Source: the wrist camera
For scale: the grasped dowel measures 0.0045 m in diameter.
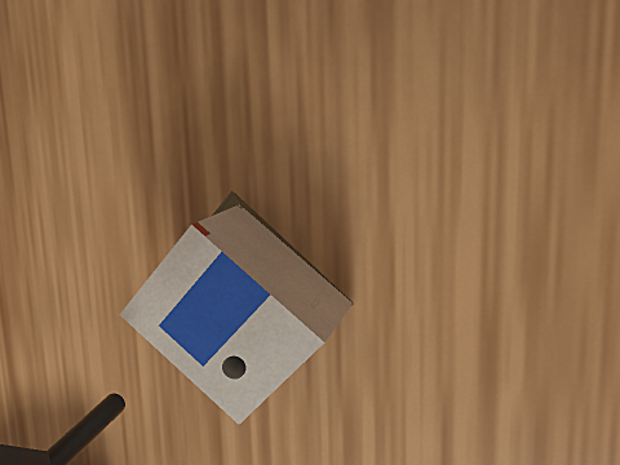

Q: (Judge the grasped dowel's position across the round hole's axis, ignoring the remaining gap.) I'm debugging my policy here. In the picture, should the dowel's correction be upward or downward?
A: Upward
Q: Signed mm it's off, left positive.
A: 21.9 mm
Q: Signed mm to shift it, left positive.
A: -21.9 mm
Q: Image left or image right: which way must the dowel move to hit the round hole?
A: Image right
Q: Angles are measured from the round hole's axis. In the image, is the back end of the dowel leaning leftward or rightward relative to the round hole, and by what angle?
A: Rightward, 2°
